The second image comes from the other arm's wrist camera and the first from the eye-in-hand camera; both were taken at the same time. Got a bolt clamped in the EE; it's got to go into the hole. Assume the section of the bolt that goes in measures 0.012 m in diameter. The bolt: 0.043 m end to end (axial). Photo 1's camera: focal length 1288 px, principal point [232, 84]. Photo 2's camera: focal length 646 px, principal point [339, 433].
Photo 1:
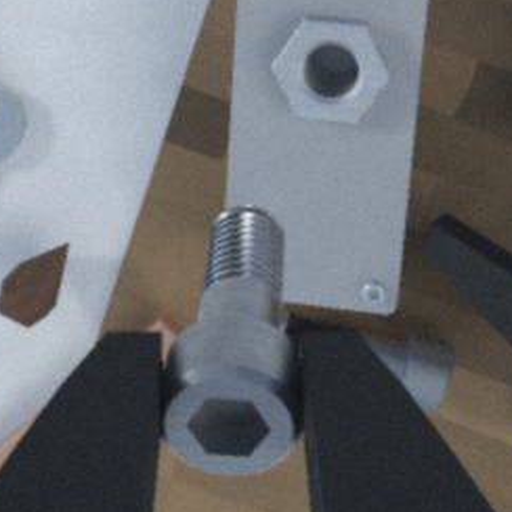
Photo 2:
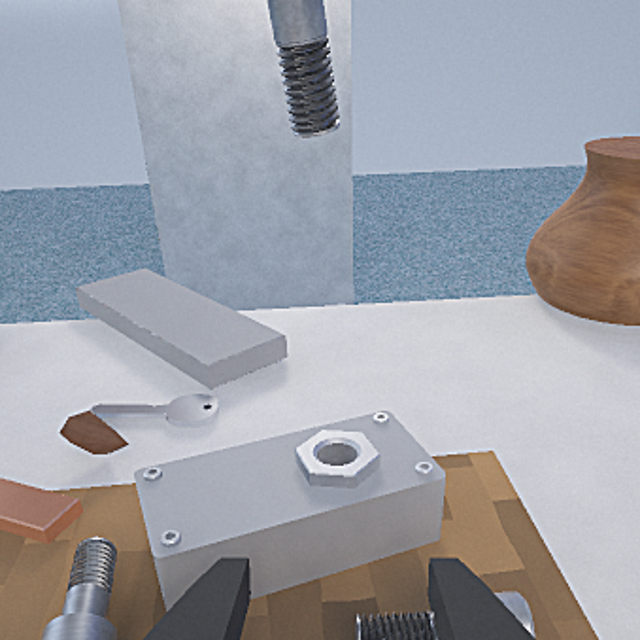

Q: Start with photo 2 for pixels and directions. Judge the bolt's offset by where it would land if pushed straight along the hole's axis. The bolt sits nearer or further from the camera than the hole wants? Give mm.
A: Further, 3.9 mm.
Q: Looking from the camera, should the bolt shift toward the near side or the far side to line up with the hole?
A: Near side
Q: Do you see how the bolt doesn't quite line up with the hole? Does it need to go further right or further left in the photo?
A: It needs to go further right.
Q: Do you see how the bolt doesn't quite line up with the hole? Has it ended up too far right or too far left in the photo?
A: It's ended up too far left.
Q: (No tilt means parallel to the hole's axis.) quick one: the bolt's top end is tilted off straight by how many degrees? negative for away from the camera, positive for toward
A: +9°
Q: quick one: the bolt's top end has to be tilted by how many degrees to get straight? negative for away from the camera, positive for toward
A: -9°
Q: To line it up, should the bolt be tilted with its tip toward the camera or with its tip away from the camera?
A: Tilt it 9° with its tip toward the camera.
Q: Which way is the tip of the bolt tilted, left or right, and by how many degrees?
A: Right, 7 degrees
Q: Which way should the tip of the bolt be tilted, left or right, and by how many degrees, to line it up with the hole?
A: Left, 7 degrees
